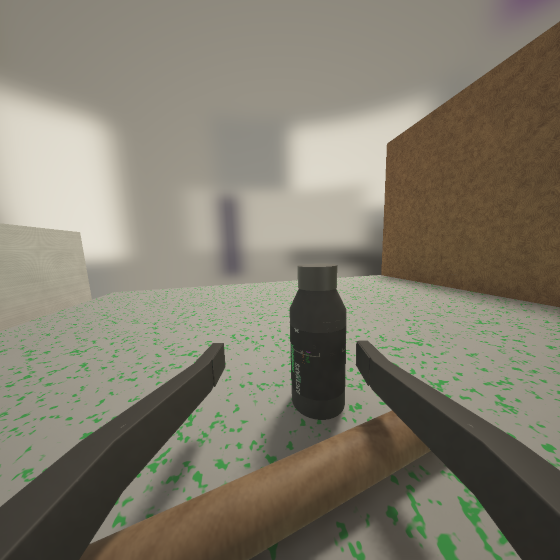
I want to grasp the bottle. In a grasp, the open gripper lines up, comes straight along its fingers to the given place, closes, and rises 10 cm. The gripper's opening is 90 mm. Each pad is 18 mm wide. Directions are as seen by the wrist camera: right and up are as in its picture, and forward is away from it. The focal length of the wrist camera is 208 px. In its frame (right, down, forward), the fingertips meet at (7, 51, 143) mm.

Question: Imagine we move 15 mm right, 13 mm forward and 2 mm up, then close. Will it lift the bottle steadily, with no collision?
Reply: Yes

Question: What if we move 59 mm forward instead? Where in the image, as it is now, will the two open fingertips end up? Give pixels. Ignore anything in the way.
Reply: (240, 333) and (333, 331)

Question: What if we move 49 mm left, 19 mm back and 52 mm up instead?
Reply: (134, 279) and (284, 275)

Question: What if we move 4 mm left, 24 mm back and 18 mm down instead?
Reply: (206, 400) and (363, 399)

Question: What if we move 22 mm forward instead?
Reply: (232, 344) and (345, 343)

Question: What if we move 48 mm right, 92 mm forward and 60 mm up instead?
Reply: (288, 272) and (369, 270)

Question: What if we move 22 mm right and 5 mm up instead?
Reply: (257, 348) and (389, 346)

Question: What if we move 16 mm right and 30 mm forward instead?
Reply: (253, 342) and (362, 340)

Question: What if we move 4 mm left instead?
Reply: (219, 354) and (350, 353)
